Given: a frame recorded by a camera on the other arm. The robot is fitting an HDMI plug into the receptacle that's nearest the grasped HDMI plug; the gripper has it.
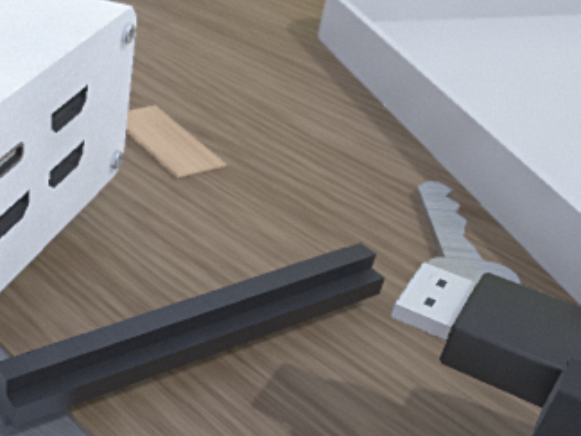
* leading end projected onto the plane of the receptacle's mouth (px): (56, 178)
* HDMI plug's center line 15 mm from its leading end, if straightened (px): (503, 324)
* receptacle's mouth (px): (66, 166)

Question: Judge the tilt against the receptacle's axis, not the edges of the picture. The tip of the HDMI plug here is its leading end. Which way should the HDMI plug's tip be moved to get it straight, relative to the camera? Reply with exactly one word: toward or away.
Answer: toward

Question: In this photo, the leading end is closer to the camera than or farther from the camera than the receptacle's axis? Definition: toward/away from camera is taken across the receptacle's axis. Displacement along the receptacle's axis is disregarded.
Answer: closer

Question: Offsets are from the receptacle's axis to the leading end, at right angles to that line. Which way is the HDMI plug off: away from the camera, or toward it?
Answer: toward

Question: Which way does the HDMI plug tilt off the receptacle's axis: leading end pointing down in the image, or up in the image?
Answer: up
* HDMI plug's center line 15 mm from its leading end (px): (501, 331)
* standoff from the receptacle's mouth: 0.067 m
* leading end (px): (405, 292)
